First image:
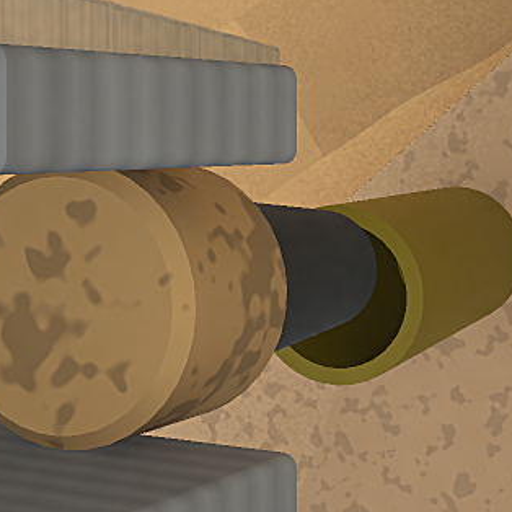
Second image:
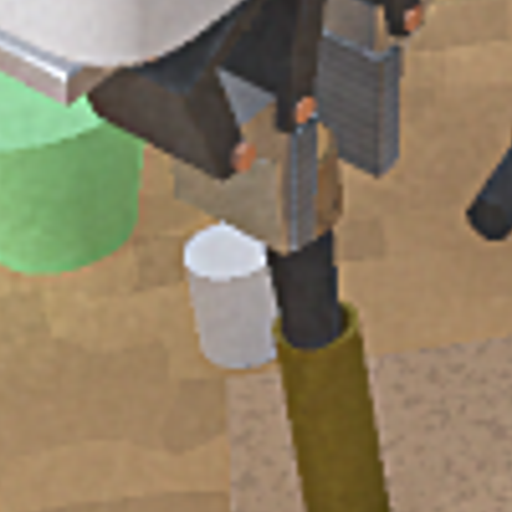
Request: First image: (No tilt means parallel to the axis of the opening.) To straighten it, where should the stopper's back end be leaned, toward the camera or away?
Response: It should be leaned toward the camera.
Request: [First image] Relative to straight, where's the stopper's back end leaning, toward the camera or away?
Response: It's leaning away from the camera.
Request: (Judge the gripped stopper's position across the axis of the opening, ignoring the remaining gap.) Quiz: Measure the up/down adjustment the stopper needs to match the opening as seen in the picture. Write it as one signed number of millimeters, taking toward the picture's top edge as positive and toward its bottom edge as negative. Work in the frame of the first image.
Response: -2.6 mm
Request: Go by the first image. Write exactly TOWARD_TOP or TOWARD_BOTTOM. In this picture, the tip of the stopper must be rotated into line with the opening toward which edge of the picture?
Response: TOWARD_TOP
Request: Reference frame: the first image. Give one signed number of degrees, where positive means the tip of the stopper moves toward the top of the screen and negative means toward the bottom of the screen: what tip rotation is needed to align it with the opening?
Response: 2.9
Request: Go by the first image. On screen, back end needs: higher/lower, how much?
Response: Lower, 2.9°
